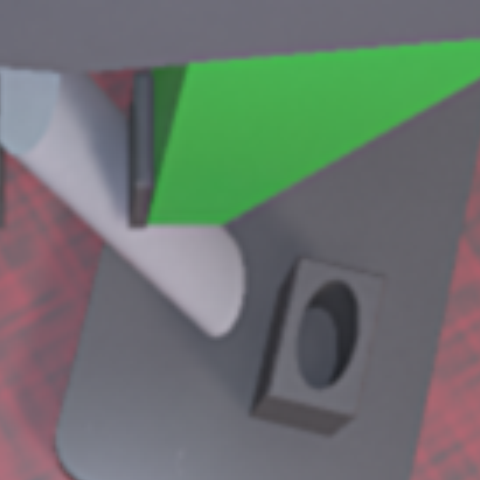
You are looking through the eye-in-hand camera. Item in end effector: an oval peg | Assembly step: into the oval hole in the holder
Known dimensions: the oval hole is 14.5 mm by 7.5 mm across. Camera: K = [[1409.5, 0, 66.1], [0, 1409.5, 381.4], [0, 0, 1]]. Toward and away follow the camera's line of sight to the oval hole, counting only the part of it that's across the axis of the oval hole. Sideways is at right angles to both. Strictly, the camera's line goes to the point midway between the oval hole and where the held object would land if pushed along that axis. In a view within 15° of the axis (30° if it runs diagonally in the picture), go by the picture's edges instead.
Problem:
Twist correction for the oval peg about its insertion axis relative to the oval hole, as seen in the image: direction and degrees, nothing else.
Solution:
clockwise 14°
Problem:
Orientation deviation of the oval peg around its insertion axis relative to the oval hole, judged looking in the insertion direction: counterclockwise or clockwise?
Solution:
counterclockwise
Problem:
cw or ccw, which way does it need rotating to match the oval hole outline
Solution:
cw
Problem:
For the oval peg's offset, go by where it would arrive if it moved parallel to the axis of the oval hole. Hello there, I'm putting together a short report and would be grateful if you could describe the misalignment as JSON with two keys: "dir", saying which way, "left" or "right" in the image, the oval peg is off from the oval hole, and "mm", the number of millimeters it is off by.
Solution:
{"dir": "left", "mm": 15.1}
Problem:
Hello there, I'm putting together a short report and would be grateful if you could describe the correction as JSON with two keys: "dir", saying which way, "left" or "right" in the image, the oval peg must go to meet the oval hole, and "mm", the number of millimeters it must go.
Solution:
{"dir": "right", "mm": 15.1}
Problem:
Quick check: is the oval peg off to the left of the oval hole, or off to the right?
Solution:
It's off to the left.
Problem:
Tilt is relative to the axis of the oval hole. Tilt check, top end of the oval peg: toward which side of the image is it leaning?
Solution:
Left
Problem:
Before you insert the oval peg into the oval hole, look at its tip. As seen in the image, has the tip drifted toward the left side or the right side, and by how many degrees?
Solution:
The right side, 25 degrees
